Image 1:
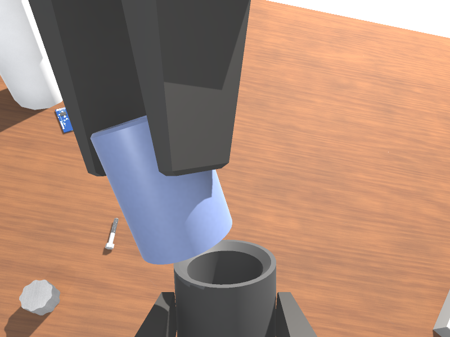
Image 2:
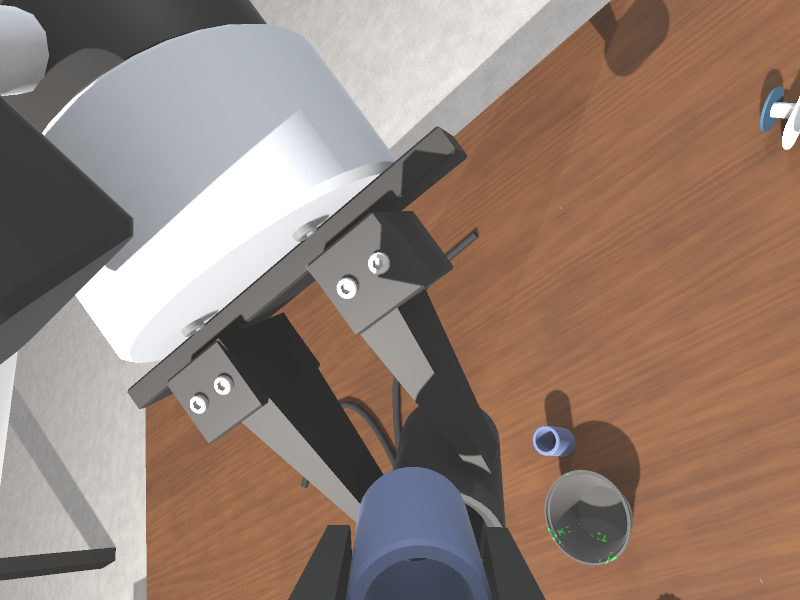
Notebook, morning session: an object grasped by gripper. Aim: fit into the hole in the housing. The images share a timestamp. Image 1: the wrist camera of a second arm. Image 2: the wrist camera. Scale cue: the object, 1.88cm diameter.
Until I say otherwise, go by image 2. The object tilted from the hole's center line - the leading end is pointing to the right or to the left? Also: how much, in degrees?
Left, 7°
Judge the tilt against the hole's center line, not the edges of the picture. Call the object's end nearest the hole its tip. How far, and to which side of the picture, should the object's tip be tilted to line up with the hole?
7° to the right
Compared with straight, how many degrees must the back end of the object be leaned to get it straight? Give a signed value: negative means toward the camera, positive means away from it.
+16°
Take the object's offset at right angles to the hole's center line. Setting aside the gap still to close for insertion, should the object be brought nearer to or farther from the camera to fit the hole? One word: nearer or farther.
farther
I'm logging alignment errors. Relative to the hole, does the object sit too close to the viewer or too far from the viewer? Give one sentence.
It sits too close to the viewer.
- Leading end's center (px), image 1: [187, 234]
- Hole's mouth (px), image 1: [224, 259]
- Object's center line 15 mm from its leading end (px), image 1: [160, 165]
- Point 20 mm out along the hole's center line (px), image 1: [223, 183]
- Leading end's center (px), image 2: [412, 520]
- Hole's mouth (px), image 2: [441, 543]
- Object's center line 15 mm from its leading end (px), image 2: [416, 570]
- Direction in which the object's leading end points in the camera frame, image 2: [-0.01, -0.06, 1.00]
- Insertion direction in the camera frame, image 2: [0.13, -0.32, 0.94]
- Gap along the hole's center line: 13.2 mm
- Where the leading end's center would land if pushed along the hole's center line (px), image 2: [420, 472]
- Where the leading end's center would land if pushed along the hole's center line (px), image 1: [189, 295]
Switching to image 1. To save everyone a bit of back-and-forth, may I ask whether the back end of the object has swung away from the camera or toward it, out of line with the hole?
Toward
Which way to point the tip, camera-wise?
Toward the camera.
